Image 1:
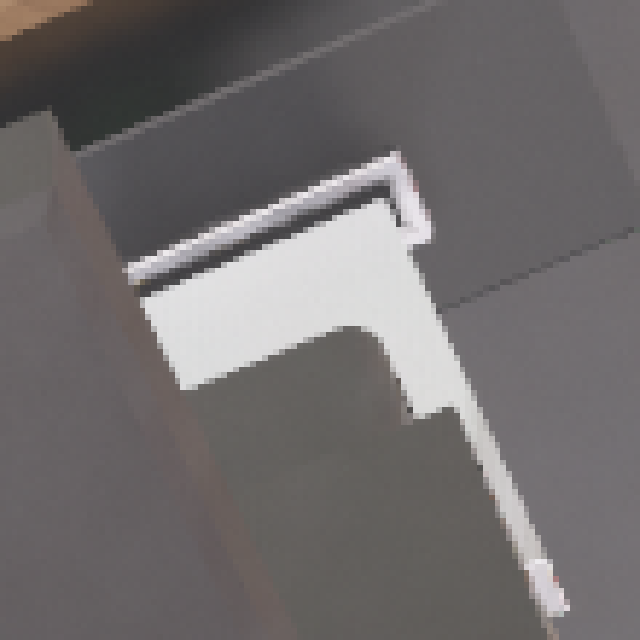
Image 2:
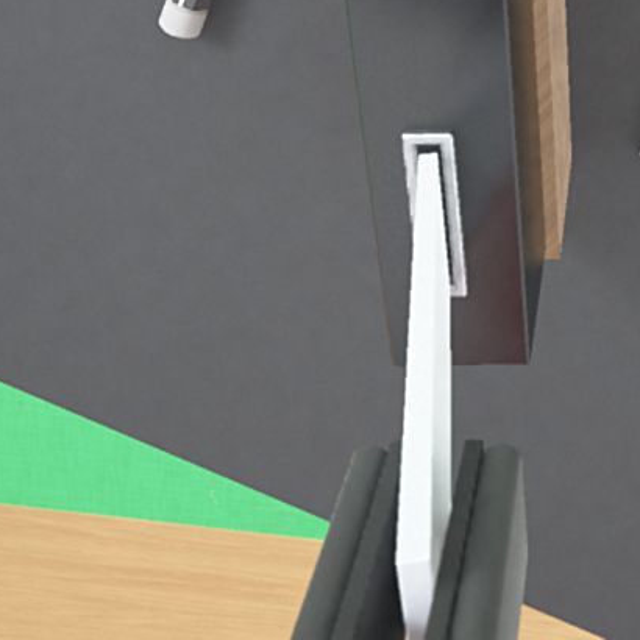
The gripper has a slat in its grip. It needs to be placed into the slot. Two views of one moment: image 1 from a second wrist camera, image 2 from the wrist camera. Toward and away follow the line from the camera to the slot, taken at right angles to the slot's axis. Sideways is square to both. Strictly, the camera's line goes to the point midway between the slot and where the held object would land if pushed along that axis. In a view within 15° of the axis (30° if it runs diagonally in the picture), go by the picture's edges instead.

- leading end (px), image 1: (241, 276)
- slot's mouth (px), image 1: (240, 271)
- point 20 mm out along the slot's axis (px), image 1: (263, 365)
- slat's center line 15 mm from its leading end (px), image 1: (247, 319)
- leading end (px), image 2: (434, 223)
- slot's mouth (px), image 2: (435, 219)
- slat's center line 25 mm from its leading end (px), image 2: (433, 301)
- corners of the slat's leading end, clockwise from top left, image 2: (419, 154), (436, 153), (449, 288), (432, 289)
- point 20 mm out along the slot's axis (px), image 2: (414, 279)
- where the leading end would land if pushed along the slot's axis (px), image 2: (436, 219)
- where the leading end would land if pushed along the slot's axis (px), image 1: (239, 269)

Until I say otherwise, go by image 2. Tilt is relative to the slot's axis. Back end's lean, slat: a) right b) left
a

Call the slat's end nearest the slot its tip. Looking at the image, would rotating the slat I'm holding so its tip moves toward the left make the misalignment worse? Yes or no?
Yes

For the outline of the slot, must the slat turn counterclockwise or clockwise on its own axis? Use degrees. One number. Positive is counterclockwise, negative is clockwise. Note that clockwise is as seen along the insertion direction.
0

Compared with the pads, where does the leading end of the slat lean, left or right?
left
